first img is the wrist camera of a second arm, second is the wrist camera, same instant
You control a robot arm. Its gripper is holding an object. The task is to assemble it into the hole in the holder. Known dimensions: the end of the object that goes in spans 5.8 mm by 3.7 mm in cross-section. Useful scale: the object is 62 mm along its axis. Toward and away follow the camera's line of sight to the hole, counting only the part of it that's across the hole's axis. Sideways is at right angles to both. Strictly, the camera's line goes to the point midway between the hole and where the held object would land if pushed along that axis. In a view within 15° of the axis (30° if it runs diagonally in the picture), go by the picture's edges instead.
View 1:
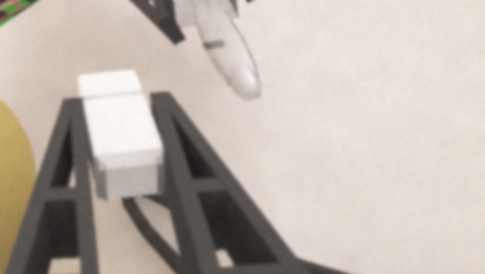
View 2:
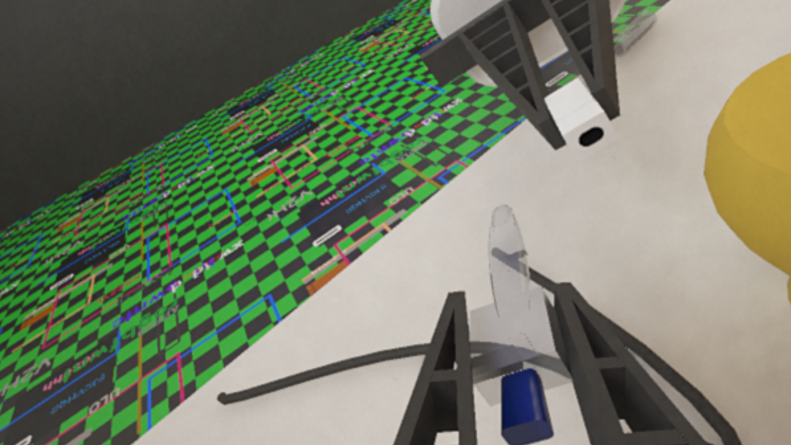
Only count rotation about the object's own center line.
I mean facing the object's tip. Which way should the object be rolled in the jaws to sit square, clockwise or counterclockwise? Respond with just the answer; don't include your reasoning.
Counterclockwise
